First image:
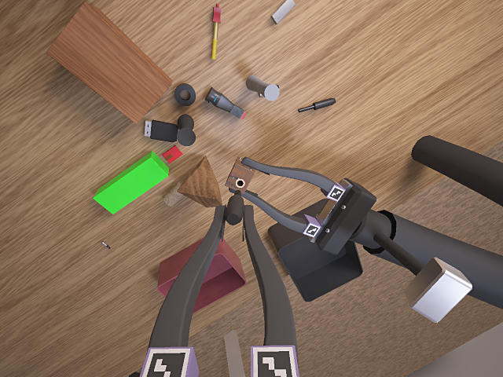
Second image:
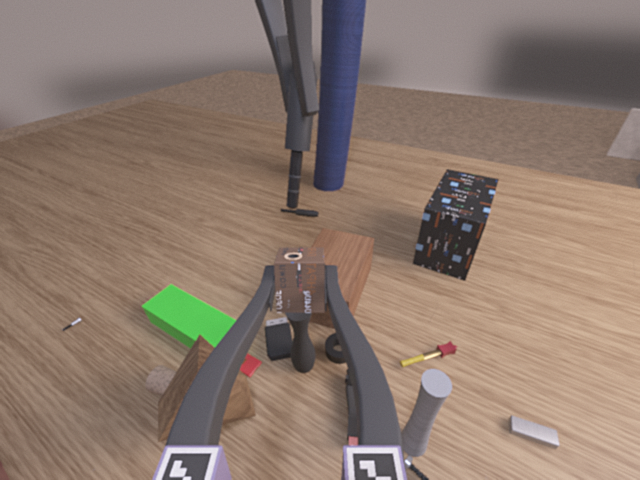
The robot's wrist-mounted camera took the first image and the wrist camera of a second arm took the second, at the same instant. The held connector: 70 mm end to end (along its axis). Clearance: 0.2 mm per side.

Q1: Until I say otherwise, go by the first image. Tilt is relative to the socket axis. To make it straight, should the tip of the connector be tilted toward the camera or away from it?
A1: The tip should be tilted 6.8° toward the camera.
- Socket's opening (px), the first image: [240, 183]
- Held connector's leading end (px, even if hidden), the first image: [237, 192]
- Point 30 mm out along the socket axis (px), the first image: [237, 193]
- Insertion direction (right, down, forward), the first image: [0.03, -0.35, 0.94]
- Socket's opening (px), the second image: [293, 256]
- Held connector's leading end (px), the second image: [291, 207]
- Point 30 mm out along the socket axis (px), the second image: [291, 204]
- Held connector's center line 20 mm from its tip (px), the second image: [295, 169]
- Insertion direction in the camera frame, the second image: [0.00, 0.94, 0.35]
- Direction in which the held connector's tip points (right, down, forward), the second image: [-0.12, 0.94, 0.33]
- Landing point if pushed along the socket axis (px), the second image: [293, 256]
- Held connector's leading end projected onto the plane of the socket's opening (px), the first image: [240, 183]
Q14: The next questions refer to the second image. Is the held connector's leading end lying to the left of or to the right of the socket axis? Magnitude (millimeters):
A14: 0 mm
